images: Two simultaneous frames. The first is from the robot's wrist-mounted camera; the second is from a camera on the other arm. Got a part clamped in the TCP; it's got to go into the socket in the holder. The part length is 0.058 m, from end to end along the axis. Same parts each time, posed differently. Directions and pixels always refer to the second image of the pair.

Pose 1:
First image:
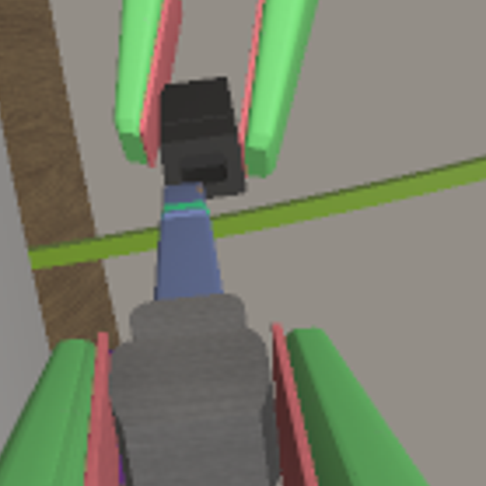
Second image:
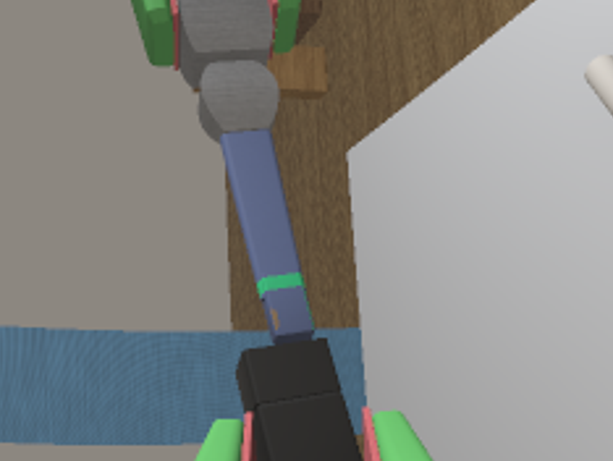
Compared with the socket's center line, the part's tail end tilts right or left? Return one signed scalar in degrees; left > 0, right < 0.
-1
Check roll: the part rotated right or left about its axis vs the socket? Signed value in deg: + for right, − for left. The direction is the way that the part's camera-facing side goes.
-1
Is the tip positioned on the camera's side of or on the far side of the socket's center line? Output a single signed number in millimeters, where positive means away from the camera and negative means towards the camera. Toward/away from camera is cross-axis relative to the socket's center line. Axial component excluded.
2.7
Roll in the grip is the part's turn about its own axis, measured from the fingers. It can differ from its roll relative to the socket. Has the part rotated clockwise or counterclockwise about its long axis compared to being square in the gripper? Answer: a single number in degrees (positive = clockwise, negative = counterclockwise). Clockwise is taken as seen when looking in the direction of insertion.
-4
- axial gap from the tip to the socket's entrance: 3.0 mm

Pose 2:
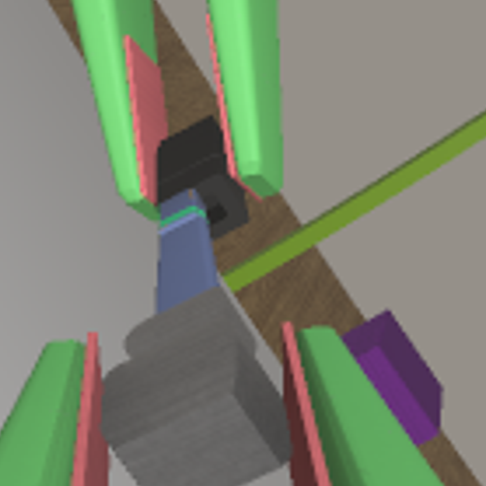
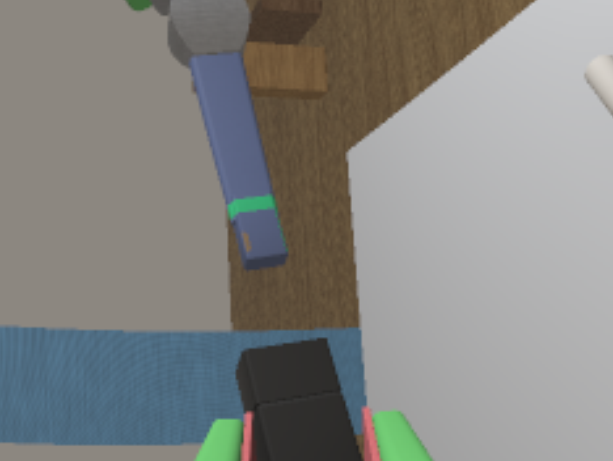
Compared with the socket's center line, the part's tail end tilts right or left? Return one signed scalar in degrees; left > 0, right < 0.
1
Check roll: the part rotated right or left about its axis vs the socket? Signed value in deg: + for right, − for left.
-1
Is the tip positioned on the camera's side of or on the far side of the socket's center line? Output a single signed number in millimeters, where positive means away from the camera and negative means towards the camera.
-6.3
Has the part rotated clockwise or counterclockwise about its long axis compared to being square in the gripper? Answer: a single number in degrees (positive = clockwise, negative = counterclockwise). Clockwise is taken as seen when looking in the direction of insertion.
-26
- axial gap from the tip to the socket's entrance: 9.9 mm

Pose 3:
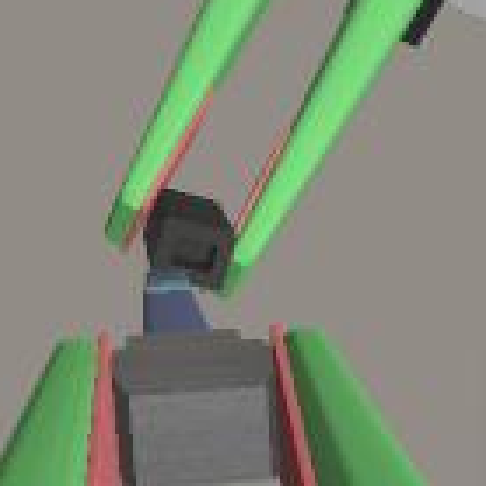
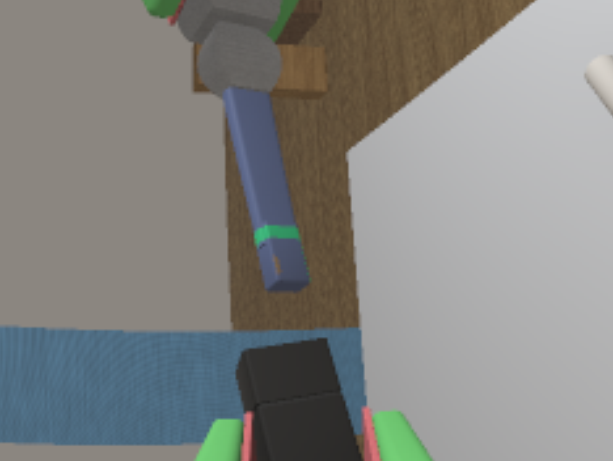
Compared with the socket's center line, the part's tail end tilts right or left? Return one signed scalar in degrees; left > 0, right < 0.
-2
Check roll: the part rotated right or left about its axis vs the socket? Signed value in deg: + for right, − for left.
19
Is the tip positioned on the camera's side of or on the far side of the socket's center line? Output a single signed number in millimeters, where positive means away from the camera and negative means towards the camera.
3.3
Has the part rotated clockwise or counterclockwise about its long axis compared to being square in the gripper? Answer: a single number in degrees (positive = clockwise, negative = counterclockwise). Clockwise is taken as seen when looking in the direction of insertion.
0
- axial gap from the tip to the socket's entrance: 10.2 mm
